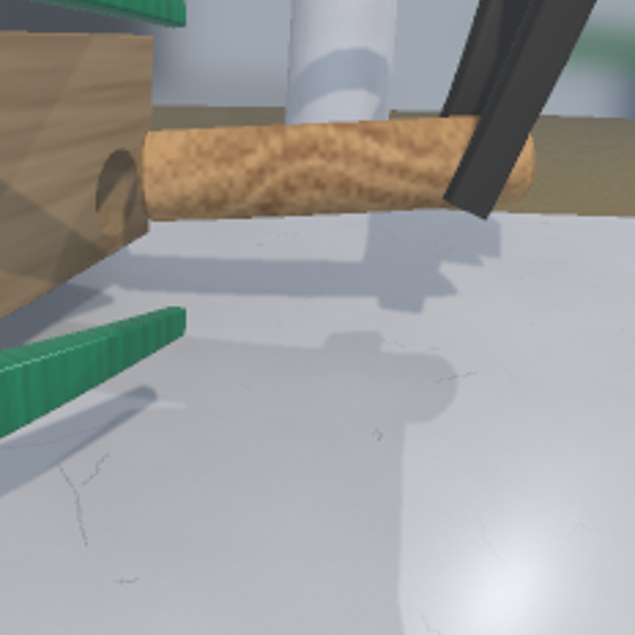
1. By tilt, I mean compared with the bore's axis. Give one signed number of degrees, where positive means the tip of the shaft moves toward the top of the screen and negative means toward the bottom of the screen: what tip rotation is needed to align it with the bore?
9
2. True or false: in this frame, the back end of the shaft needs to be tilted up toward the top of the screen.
False
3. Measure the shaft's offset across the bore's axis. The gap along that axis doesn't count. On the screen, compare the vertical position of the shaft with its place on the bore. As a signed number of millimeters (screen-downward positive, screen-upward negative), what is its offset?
-5.8 mm
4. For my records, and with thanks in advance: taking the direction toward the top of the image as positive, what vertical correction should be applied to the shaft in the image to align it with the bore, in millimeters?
-5.8 mm
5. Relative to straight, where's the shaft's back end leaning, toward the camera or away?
It's leaning away from the camera.
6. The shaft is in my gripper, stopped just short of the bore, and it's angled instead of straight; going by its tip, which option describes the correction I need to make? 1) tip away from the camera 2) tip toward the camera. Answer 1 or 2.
1
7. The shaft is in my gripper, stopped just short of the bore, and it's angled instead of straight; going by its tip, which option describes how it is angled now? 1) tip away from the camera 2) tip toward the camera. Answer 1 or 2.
2
